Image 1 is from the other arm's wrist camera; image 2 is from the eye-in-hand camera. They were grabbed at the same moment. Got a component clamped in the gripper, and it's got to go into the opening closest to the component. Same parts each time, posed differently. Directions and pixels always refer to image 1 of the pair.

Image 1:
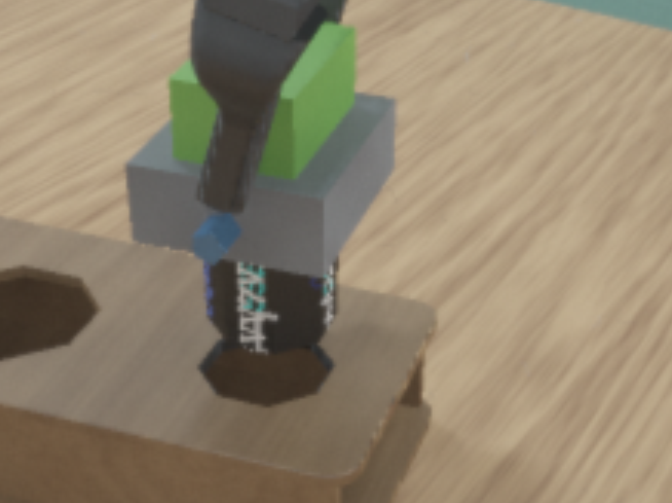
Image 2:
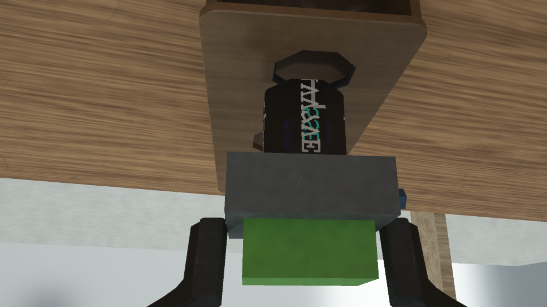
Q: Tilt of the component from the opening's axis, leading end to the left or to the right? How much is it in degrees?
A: 0.0°
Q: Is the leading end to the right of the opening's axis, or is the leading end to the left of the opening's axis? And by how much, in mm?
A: Right, 1.5 mm
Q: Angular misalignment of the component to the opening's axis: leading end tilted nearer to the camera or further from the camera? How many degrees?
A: 0.0°
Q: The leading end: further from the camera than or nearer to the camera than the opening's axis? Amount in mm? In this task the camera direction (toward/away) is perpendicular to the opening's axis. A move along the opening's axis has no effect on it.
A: Further, 3.6 mm
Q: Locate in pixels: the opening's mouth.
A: (266, 365)
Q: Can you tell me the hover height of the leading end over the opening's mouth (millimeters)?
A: 9.5 mm

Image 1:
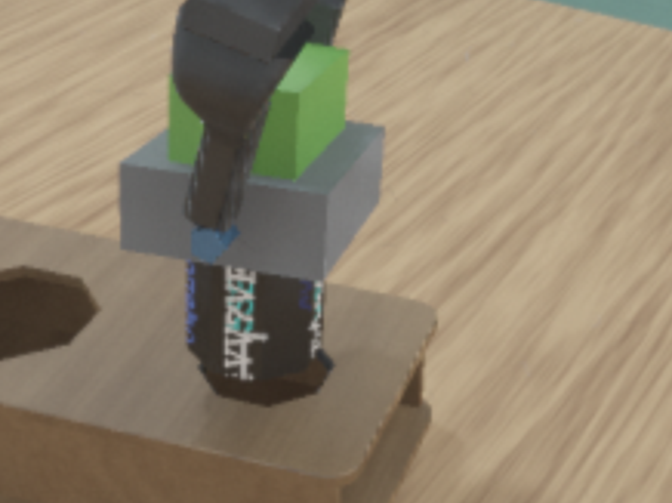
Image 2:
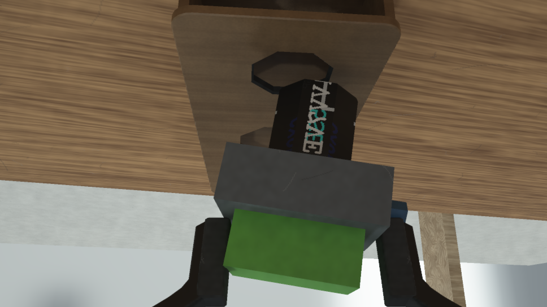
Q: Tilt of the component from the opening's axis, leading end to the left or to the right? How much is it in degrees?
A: Left, 3.3°
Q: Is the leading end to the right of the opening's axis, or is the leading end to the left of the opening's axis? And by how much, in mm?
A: Left, 2.4 mm
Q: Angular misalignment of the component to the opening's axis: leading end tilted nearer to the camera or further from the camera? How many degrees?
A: Nearer, 8.7°
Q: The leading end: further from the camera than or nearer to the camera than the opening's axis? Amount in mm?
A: Nearer, 8.5 mm
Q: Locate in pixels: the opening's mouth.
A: (266, 365)
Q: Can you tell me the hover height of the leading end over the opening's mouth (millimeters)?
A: 9.8 mm
